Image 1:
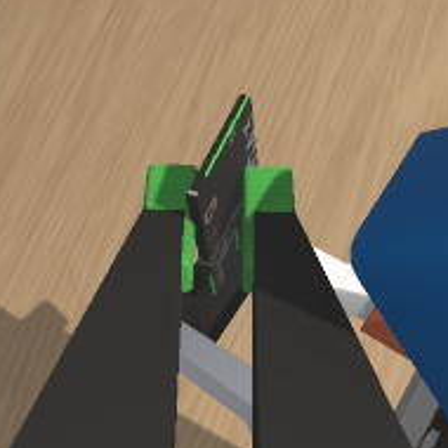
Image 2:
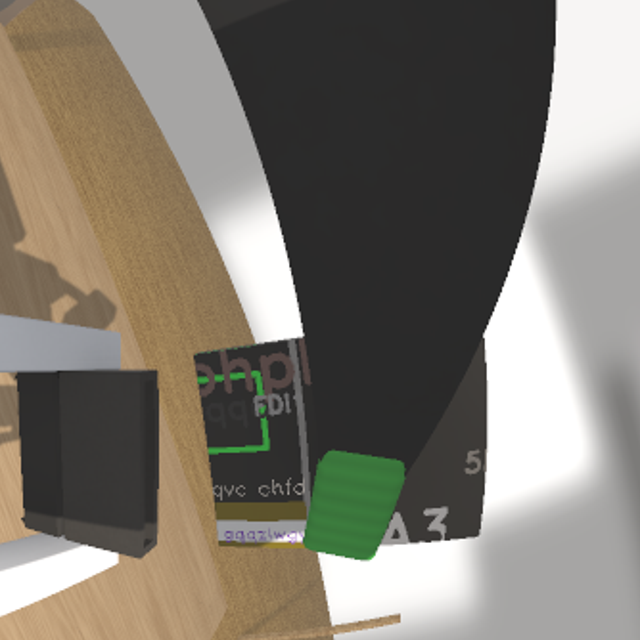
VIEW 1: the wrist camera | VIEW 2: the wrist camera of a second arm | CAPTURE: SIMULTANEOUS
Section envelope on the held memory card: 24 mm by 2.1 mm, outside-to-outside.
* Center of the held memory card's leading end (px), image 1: (234, 245)
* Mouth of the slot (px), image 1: (218, 252)
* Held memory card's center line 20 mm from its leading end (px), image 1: (225, 185)
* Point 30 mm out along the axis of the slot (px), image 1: (211, 153)
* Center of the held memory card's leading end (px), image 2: (210, 453)
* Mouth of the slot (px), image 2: (150, 466)
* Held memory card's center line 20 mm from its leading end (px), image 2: (382, 441)
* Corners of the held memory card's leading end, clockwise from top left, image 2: (192, 354), (198, 352), (223, 538), (217, 546)
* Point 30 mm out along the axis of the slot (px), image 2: (363, 484)
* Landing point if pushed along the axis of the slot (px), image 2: (125, 445)
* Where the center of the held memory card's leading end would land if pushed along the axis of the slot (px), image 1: (236, 280)
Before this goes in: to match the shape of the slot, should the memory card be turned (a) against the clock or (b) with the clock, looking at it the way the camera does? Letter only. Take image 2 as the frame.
b
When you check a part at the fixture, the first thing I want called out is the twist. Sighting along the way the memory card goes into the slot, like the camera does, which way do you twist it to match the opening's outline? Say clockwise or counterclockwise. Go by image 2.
clockwise
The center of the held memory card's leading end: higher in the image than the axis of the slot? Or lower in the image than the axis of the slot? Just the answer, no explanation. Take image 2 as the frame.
Higher
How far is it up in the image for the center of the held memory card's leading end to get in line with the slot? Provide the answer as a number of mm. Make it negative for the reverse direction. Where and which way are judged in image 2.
-2.5
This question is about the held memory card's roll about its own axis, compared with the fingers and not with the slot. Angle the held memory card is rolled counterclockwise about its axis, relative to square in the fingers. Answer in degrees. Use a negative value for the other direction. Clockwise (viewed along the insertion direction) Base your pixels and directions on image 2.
-22
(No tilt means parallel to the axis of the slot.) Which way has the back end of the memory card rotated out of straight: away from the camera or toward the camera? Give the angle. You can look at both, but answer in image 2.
Toward the camera, 2°
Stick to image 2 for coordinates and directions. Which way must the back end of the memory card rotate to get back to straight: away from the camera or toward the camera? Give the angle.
Away from the camera, 2°
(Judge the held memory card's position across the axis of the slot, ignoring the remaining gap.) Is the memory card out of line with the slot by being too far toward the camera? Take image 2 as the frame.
Yes
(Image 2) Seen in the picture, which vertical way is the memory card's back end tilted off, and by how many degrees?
Up, 7°
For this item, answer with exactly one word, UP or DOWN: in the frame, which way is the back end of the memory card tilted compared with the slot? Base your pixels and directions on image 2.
UP
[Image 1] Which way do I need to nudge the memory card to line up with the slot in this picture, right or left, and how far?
Left, 3.6 mm
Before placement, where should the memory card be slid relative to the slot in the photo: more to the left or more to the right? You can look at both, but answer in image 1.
It should be slid more to the left.
